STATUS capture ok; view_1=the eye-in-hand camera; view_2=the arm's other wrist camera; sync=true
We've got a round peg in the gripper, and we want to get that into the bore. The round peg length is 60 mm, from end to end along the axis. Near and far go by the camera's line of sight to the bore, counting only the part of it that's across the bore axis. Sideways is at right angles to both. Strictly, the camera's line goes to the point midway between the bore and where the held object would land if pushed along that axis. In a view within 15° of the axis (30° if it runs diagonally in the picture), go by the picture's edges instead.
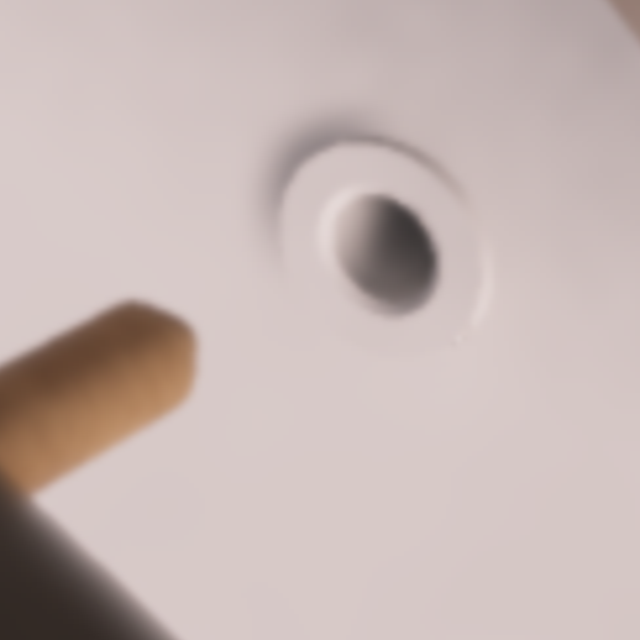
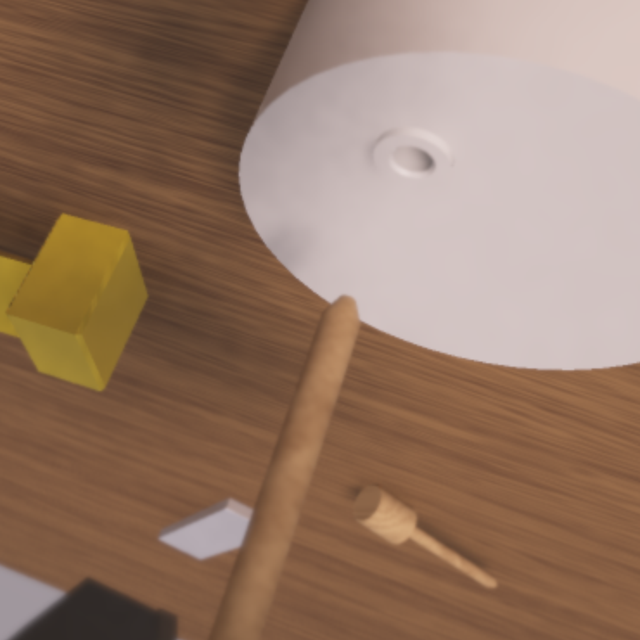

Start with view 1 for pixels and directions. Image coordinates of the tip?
(176, 339)
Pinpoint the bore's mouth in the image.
(378, 250)
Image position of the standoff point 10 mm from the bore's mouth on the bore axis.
(281, 306)
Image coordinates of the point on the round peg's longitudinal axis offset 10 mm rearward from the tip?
(48, 411)
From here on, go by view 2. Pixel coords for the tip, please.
(347, 299)
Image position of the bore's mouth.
(411, 162)
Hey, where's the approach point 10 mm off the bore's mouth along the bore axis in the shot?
(390, 226)
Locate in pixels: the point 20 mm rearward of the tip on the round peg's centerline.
(291, 468)
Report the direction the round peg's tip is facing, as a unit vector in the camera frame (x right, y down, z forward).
[0.36, -0.79, 0.50]
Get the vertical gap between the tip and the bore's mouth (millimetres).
21.6
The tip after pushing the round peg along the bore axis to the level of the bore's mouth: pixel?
(397, 152)
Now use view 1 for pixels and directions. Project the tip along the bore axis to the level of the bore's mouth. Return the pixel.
(401, 213)
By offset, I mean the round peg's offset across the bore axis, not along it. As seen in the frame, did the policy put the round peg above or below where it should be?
Above
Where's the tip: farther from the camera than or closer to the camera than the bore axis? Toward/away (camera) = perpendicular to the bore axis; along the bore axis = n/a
Closer
